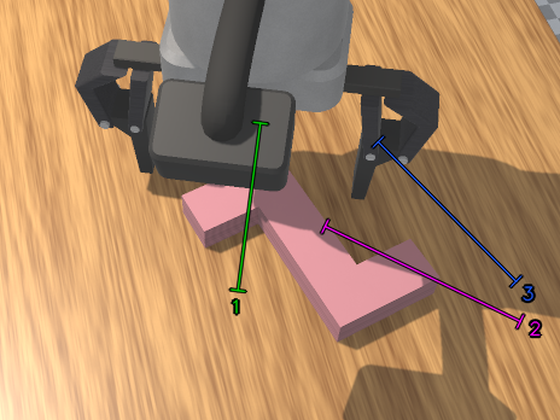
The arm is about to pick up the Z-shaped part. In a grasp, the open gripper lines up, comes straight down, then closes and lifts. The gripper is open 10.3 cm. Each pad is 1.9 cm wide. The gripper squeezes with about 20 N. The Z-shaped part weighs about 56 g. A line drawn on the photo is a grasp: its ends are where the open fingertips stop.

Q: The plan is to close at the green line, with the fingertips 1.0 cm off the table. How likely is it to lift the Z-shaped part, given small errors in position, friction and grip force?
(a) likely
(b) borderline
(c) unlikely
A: a
